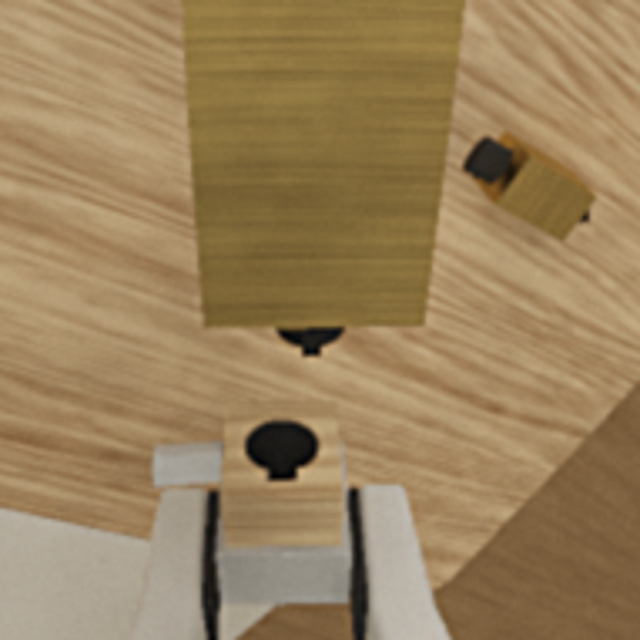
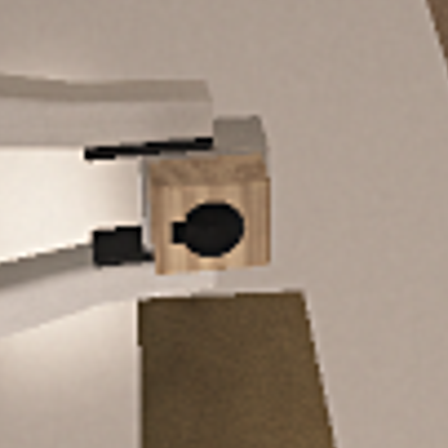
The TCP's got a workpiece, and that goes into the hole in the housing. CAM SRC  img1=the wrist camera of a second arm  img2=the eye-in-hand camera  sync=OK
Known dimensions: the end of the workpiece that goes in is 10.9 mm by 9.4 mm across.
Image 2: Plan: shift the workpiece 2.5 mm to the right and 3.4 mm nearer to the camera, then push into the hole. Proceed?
No. Swing the workpiece's back end 4° to the right, pivoting on its tip. Then make that move, and slide it straight in.
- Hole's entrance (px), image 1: [281, 445]
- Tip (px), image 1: [309, 325]
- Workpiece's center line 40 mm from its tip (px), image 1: [317, 30]
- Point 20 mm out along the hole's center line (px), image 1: [280, 337]
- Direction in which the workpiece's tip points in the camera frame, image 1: [-0.05, 0.68, 0.73]
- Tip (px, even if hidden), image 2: [218, 324]
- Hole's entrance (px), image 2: [212, 229]
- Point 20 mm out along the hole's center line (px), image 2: [227, 292]
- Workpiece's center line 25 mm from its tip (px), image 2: [228, 425]
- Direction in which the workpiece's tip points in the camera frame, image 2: [-0.14, -0.66, 0.74]
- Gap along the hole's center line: 23.3 mm
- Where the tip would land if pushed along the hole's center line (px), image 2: [202, 249]
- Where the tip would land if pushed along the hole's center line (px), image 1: [307, 453]
